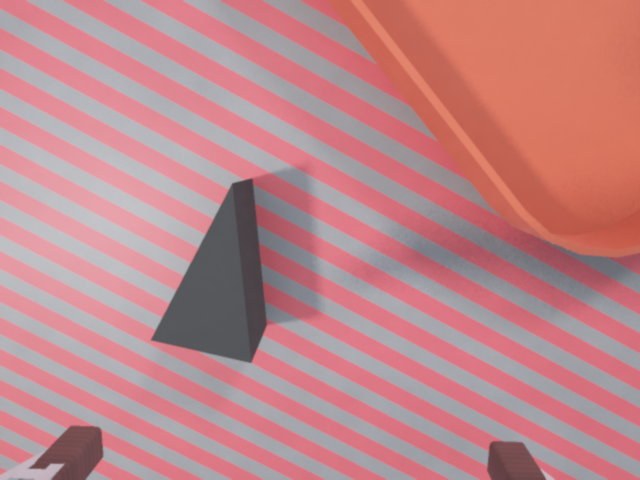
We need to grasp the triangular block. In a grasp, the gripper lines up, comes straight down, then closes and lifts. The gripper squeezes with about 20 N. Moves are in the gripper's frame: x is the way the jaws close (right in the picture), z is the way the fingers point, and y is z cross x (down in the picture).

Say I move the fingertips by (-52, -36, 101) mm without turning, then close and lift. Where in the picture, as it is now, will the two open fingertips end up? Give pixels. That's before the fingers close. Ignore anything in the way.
(98, 239) and (310, 244)

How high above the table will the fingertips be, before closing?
15 mm

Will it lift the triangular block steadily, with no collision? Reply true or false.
true

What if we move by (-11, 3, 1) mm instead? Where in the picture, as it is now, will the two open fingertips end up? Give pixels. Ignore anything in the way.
(65, 447) and (441, 462)
